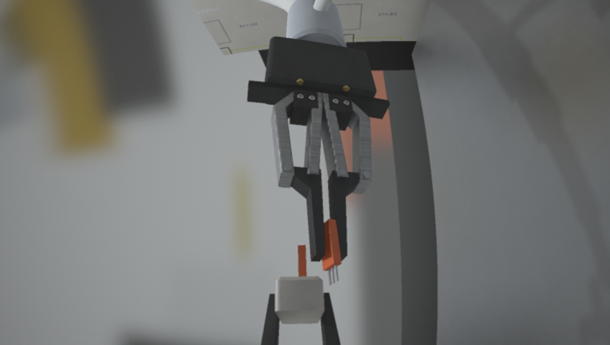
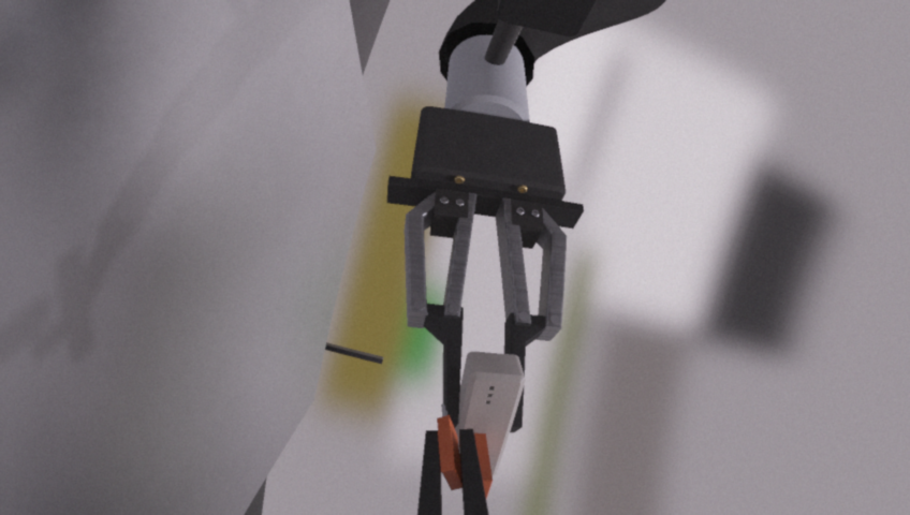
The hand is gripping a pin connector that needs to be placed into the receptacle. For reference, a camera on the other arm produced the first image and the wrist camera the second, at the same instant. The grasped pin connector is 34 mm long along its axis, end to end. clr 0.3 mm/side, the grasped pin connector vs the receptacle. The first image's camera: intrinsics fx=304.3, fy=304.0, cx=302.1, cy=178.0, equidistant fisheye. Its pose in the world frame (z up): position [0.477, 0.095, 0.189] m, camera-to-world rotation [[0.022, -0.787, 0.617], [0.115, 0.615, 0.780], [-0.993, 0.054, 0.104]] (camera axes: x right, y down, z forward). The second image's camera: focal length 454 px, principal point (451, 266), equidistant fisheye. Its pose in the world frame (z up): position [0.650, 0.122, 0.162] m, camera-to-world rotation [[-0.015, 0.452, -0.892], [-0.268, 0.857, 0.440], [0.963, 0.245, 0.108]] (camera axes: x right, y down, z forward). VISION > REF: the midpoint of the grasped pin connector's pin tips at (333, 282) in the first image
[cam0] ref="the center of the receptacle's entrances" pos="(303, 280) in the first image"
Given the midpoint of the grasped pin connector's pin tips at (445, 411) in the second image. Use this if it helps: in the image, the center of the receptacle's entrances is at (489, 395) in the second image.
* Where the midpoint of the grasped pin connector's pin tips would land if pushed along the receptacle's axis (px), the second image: (445, 410)
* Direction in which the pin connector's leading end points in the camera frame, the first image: [0.07, 0.81, -0.58]
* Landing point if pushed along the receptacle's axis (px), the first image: (333, 283)
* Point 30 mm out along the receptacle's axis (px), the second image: (500, 452)

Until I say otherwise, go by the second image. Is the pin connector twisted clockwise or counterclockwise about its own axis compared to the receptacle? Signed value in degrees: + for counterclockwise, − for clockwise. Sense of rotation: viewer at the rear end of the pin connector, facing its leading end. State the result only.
25

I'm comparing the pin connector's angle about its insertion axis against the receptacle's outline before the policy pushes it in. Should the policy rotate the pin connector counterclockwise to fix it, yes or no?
No.

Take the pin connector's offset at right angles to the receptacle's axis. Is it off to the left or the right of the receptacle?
left

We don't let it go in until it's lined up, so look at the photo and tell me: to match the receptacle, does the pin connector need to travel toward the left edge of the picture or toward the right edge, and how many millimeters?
Toward the right edge, 17 mm
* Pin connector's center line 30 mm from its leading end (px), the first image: (327, 230)
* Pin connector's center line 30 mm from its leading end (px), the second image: (452, 471)

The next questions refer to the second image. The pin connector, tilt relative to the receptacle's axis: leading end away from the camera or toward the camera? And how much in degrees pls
Toward, 3°
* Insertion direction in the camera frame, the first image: [0.02, 0.84, -0.55]
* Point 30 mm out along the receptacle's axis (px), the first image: (301, 223)

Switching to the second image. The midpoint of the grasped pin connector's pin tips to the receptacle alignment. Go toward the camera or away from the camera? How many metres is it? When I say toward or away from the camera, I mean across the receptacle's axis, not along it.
Toward, 0.005 m

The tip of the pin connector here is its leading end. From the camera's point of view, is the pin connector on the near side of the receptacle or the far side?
The far side.

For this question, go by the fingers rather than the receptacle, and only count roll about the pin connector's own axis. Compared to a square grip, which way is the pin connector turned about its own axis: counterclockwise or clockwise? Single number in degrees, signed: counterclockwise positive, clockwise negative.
15
